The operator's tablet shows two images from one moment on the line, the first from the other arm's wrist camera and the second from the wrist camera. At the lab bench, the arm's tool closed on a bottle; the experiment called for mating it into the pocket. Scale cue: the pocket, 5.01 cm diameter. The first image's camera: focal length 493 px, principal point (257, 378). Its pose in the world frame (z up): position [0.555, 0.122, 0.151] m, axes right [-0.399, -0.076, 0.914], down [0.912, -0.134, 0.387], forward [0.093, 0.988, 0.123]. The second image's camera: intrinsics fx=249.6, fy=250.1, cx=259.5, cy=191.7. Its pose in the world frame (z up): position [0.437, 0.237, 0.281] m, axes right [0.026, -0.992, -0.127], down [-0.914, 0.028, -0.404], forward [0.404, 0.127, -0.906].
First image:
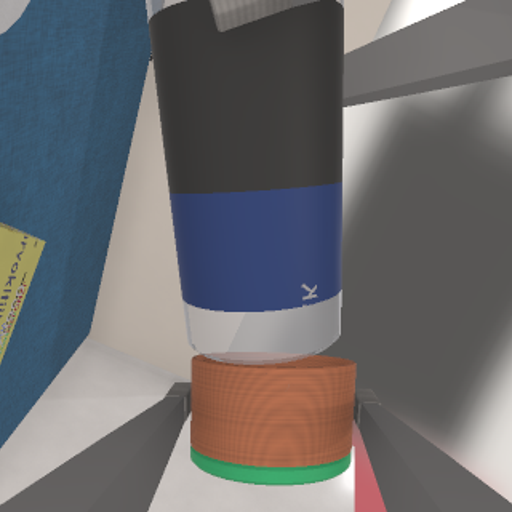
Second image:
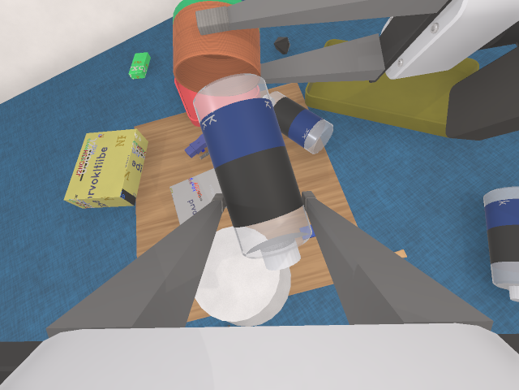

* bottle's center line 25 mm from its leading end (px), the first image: (259, 256)
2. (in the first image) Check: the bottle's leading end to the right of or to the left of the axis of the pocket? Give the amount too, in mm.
left, 3.2 mm
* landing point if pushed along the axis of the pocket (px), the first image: (263, 360)
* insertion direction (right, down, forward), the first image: [-0.03, 0.99, 0.13]
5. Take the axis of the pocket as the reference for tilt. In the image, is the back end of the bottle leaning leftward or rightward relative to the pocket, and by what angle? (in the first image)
Leftward, 4.7°
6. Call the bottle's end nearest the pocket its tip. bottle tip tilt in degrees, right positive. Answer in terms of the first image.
4.7
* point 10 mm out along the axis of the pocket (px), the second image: (218, 94)
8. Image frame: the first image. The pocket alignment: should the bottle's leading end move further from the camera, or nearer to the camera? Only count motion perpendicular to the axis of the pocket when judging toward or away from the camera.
further
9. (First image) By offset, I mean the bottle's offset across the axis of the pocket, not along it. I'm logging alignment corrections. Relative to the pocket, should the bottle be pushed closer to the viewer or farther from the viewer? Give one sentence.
It should be pushed farther from the viewer.
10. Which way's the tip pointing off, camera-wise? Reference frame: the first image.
Away from the camera.
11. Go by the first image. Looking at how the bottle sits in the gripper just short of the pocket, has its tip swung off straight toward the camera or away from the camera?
Its tip has swung 16.4° away from the camera.
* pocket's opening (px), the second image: (218, 78)
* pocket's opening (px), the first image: (273, 358)
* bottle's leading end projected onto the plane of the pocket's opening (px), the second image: (228, 80)
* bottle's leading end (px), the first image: (264, 338)
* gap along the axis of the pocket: 6.8 mm
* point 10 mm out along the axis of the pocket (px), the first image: (274, 327)
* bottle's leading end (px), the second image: (228, 91)
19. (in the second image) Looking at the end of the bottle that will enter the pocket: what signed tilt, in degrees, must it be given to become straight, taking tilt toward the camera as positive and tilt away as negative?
-2.1°
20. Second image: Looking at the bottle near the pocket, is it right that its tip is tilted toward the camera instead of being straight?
Yes
